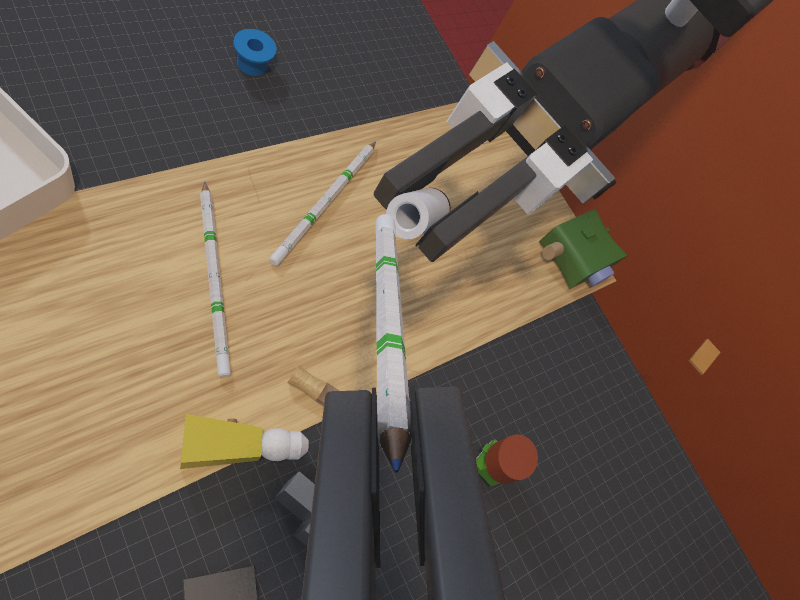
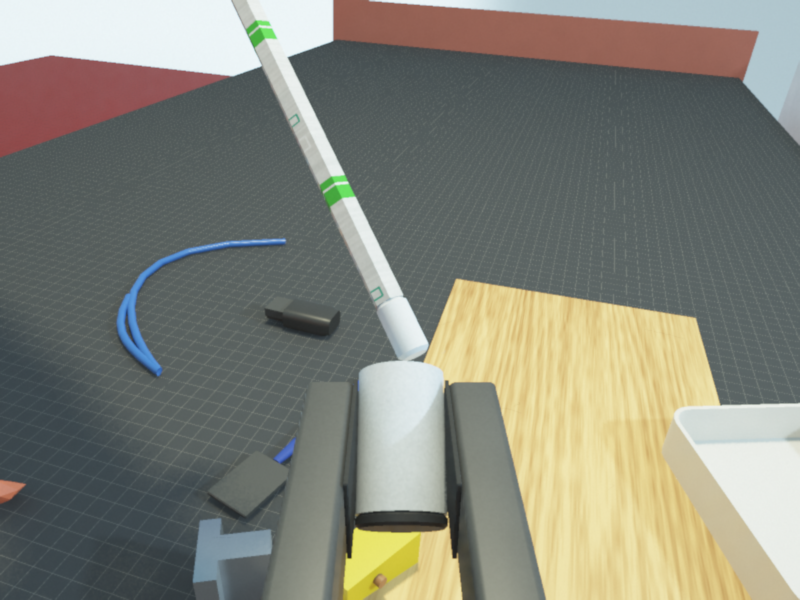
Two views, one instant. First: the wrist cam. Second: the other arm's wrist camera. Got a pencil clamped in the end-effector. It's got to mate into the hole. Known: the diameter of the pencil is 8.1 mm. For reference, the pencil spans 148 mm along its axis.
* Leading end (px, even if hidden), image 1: [385, 222]
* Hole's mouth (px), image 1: [407, 216]
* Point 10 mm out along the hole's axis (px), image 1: [398, 219]
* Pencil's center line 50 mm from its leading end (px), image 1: [387, 272]
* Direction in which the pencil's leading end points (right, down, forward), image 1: [-0.03, -0.47, 0.88]
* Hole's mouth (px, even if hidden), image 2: [401, 375]
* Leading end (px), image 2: [415, 355]
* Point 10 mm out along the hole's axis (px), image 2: [400, 334]
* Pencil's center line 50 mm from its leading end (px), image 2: [334, 186]
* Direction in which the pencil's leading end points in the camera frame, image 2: [0.42, 0.87, -0.26]
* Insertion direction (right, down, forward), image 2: [0.00, 0.91, -0.42]
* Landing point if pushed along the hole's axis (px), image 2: [415, 383]
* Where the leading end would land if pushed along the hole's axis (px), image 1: [391, 220]
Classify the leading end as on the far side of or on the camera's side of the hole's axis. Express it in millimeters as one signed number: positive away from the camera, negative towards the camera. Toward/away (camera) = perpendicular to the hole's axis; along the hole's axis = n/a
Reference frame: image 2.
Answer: 6.6
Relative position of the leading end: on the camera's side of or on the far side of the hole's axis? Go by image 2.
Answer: Far side
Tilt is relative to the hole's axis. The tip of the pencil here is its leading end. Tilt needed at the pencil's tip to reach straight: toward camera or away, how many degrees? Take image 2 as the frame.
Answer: Toward, 8.6°
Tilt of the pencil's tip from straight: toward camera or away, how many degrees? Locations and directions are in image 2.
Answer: Away, 8.6°
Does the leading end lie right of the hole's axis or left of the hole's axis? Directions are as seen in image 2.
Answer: Right
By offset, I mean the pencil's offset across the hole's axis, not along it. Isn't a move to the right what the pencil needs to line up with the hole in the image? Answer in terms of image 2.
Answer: No
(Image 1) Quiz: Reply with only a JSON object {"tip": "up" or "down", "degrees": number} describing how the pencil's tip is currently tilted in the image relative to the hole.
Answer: {"tip": "up", "degrees": 19.4}
